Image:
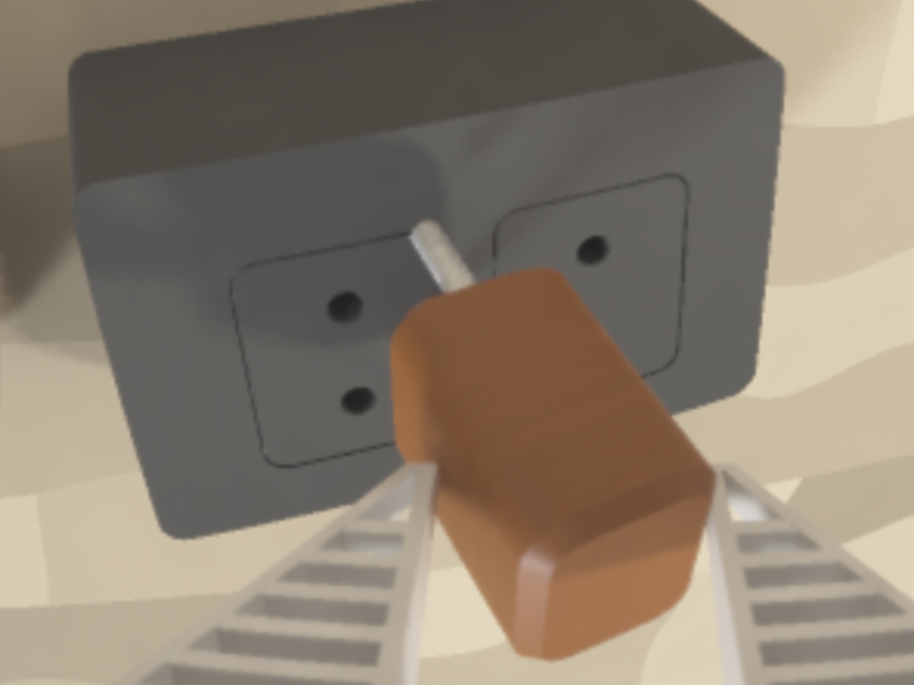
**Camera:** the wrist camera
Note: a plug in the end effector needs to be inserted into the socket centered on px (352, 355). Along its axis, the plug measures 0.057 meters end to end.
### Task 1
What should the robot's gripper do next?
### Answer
Swing the plug's back end 4° left and 10° to the near side, pivoting on its leading end. Move the plug 15 mm left and 12 mm to the far side. Then guide it straight in.

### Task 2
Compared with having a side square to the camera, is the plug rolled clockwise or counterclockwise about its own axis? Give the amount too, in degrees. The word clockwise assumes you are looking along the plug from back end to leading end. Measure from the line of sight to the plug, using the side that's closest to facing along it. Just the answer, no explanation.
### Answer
Clockwise, 21°

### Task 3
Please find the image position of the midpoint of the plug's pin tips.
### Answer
[424, 278]

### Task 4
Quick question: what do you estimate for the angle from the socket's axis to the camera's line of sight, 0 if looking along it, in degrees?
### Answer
41°

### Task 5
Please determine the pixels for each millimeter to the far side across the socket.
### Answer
4.9

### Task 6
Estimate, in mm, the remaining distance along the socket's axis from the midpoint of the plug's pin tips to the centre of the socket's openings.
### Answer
4 mm

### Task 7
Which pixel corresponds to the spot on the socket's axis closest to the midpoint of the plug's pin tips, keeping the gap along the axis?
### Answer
[359, 372]

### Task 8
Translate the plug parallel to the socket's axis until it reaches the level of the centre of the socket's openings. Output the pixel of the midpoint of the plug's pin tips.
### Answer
[416, 262]

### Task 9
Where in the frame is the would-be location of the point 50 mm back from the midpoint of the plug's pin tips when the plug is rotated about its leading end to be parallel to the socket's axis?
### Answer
[555, 515]
